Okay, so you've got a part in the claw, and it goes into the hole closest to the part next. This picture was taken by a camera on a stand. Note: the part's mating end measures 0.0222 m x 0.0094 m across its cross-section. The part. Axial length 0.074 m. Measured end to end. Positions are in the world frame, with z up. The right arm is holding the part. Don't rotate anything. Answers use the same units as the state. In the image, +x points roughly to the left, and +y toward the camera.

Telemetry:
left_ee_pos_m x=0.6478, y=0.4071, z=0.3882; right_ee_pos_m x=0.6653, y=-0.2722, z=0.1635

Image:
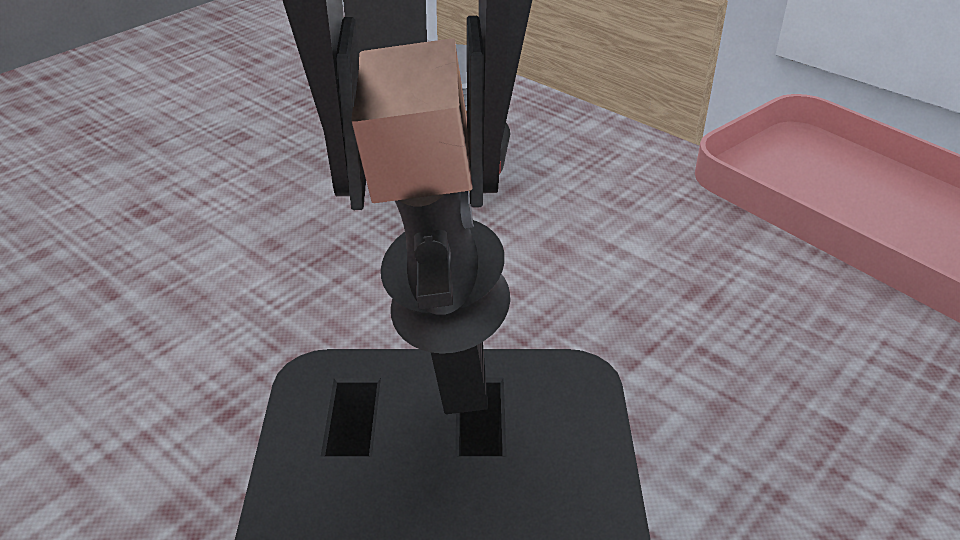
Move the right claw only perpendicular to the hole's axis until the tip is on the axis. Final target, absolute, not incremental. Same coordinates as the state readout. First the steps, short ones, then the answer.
Now at x=0.6653, y=-0.2722, z=0.1635
Move by x=-0.0036, y=0.0006, z=0.0000
x: 0.6653 - 0.0036 = 0.6617
y: -0.2722 + 0.0006 = -0.2716
z: 0.1635 + 0.0000 = 0.1635
Answer: x=0.6617, y=-0.2716, z=0.1635
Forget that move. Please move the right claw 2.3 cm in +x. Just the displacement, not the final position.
x=0.0230, y=0.0000, z=0.0000
